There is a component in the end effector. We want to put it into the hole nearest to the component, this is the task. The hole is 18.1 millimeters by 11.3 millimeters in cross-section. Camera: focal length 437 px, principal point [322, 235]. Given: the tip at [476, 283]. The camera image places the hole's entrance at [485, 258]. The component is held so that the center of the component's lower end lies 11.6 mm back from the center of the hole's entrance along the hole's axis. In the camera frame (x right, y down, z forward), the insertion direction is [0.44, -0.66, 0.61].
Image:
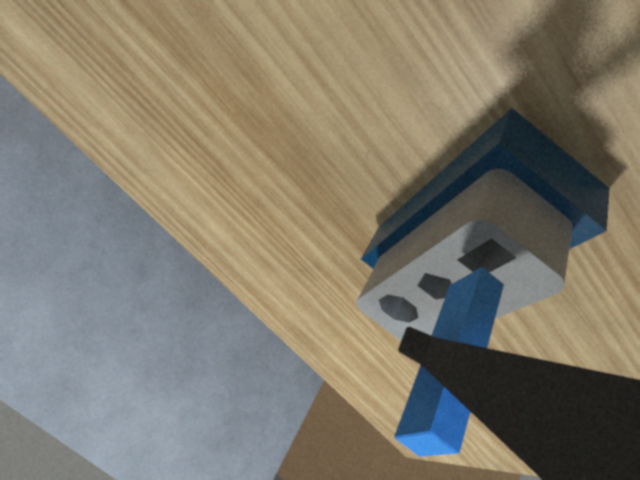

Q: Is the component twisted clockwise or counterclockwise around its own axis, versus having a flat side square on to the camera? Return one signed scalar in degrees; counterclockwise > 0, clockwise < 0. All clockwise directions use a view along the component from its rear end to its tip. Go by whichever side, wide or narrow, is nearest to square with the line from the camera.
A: -31.2
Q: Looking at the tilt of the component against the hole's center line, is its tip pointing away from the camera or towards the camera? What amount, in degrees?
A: 0.1 degrees away
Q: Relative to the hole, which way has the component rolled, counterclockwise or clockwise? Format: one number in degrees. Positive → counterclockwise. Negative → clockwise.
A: 0.0
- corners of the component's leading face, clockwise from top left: [451, 284], [482, 267], [502, 282], [470, 298]
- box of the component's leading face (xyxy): [451, 267, 502, 298]
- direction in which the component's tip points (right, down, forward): [0.44, -0.66, 0.61]
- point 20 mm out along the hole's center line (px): [472, 301]
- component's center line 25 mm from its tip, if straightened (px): [457, 342]
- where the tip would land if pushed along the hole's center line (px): [483, 260]
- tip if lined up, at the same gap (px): [478, 282]
